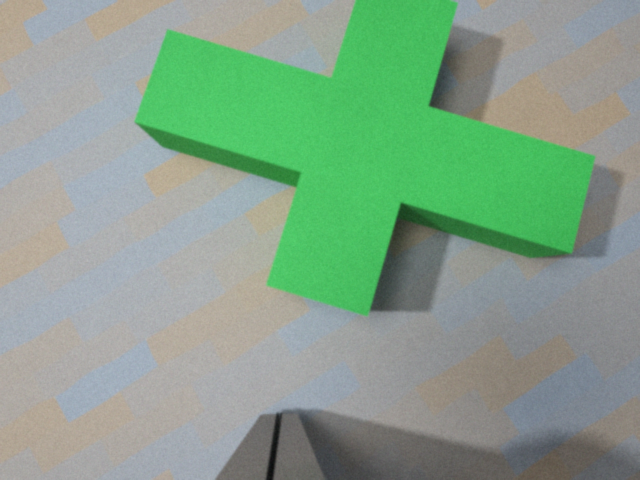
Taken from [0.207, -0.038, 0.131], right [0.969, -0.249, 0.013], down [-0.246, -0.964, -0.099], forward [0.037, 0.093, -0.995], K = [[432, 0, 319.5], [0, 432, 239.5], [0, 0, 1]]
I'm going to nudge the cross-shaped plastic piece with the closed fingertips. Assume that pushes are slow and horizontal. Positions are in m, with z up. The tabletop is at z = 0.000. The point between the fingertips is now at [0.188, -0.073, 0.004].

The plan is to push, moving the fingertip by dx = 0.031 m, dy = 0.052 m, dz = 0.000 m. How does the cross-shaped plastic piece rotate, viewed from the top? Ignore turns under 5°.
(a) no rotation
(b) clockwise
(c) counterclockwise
a
